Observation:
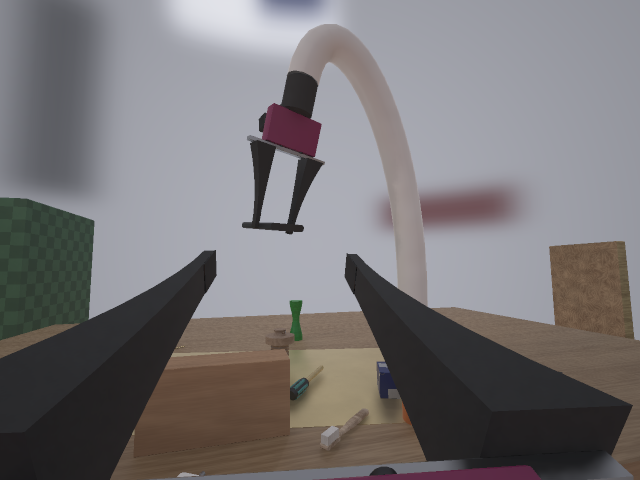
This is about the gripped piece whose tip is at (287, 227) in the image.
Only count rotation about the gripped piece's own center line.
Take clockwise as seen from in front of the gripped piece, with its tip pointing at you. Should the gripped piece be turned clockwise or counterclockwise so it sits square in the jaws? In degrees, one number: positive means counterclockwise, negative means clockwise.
-6

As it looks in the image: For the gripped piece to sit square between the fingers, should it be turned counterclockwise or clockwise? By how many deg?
clockwise, 6°

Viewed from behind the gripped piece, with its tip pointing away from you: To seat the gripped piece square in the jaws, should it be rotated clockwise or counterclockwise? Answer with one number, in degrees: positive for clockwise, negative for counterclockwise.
-6
